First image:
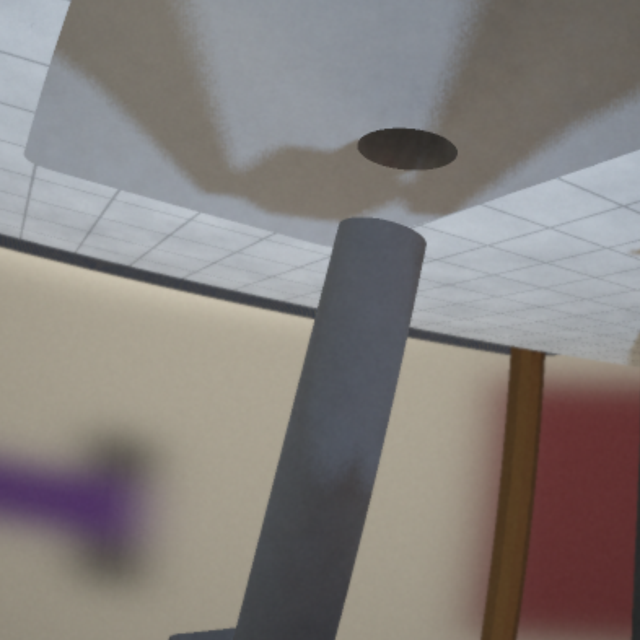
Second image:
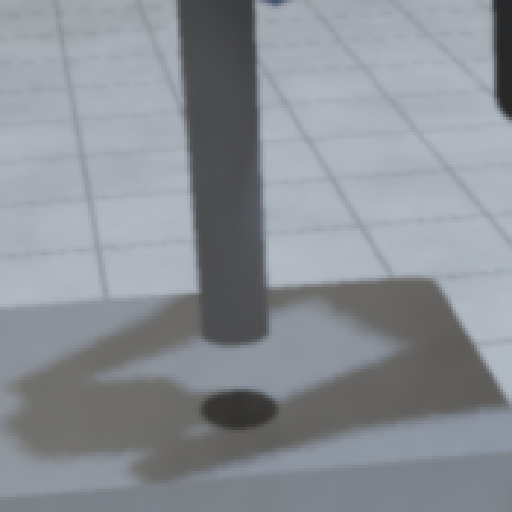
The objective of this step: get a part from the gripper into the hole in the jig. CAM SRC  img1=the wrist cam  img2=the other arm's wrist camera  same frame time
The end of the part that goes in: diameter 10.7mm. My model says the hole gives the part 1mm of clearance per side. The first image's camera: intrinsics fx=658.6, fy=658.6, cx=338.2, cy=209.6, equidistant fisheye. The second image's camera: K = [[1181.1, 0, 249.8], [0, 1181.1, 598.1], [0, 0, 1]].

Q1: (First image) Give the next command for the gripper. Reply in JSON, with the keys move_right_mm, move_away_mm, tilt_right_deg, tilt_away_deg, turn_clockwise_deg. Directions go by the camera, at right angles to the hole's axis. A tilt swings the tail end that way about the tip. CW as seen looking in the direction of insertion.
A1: {"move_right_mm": 2.1, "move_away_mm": 1.5, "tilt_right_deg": 7, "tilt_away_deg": 3, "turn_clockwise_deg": 0}
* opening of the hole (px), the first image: [407, 150]
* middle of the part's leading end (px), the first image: [382, 236]
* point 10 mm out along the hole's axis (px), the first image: [400, 225]
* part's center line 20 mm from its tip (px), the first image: [343, 402]
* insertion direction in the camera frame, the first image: [0.11, -0.94, 0.32]
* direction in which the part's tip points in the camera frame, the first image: [0.23, -0.90, 0.36]
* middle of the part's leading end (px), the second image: [235, 334]
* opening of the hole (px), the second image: [239, 408]
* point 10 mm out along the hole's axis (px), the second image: [237, 353]
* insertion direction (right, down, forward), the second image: [0.02, 0.77, 0.64]
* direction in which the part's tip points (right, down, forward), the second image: [0.05, 0.84, 0.53]
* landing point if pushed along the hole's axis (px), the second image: [237, 400]
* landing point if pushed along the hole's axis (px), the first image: [391, 144]
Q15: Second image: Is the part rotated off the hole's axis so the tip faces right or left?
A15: right
